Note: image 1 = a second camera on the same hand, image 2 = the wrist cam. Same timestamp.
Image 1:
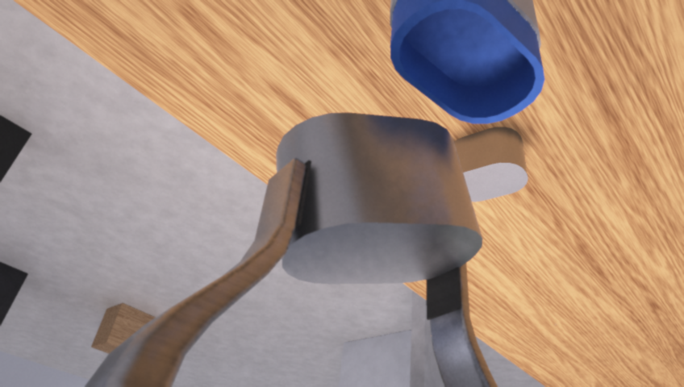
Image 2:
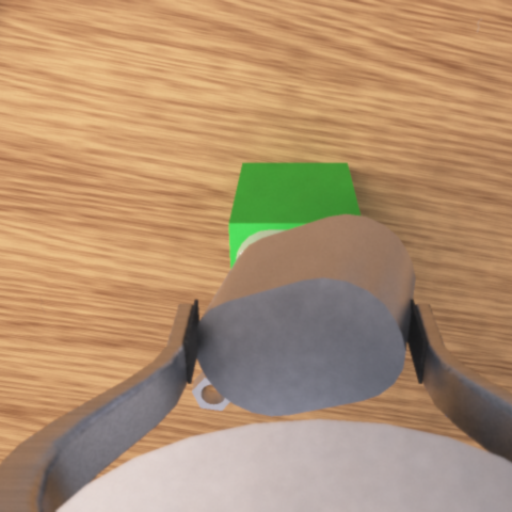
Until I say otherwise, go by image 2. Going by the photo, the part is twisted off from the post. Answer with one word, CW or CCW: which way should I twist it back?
CW
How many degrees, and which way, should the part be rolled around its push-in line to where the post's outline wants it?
24° clockwise.
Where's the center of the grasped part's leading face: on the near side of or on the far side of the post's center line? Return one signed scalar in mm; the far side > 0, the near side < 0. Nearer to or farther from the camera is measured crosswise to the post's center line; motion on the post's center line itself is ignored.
-29
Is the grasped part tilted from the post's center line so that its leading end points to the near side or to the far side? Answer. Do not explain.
near side
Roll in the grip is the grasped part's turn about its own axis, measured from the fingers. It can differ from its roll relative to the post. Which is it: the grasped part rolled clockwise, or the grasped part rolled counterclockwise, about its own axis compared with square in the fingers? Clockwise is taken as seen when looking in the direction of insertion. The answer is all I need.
counterclockwise
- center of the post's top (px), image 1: (467, 68)
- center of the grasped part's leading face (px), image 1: (365, 155)
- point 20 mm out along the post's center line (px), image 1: (471, 127)
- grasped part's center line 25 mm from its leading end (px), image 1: (380, 240)
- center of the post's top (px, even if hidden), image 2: (296, 348)
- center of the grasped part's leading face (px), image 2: (321, 281)
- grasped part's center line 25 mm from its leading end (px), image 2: (299, 340)
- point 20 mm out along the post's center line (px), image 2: (296, 390)
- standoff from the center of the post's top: 14 mm
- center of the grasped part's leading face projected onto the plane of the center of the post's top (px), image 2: (319, 256)
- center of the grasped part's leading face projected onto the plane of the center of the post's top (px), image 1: (369, 116)
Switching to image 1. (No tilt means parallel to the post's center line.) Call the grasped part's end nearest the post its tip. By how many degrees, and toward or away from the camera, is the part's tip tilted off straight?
6 degrees, toward the camera.
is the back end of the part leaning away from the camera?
yes
